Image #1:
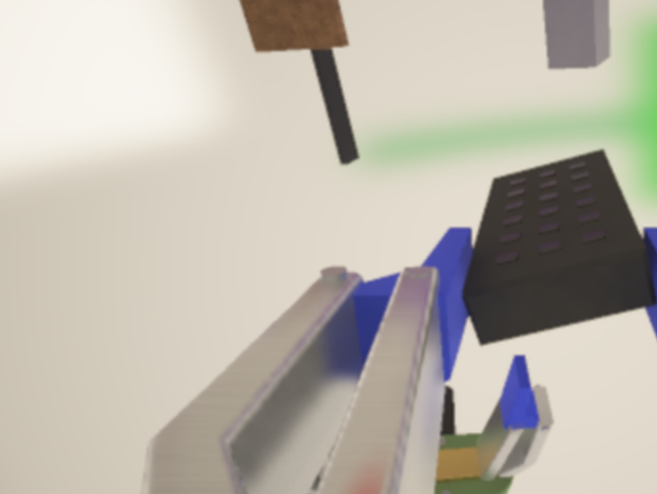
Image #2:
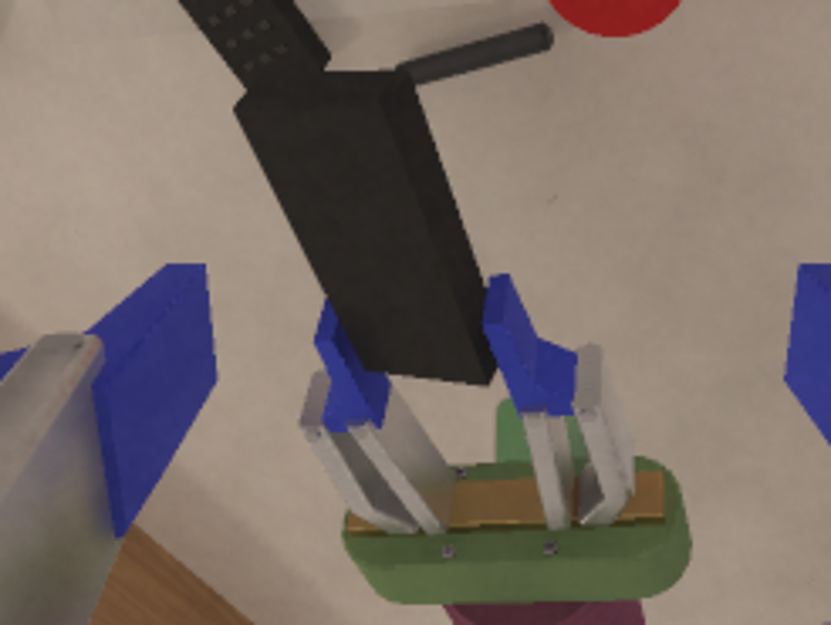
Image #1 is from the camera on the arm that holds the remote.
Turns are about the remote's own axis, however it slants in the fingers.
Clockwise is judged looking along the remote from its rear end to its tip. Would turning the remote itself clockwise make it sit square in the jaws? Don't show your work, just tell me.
yes
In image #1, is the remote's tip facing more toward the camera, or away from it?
away
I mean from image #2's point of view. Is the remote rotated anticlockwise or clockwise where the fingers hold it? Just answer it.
clockwise
